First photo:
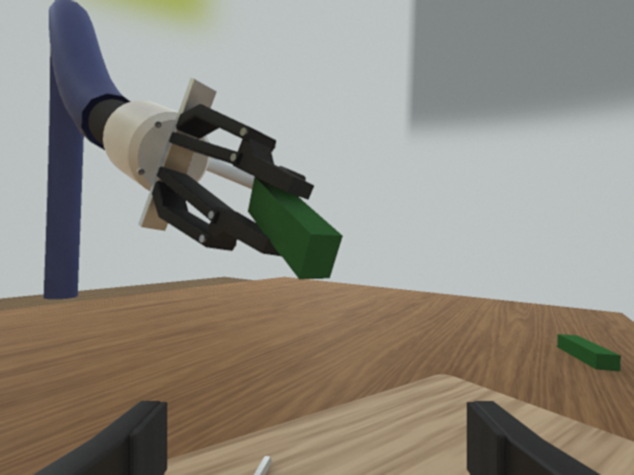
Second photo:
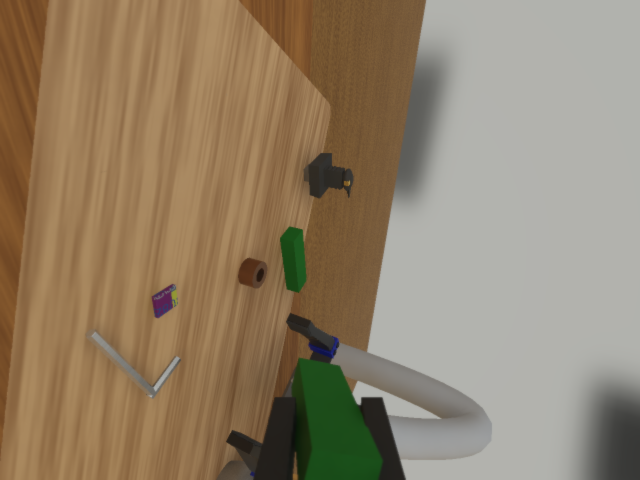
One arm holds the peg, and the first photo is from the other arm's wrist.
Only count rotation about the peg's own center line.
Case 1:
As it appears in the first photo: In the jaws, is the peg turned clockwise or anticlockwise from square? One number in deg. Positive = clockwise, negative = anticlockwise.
-14
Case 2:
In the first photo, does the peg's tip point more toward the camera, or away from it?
Toward
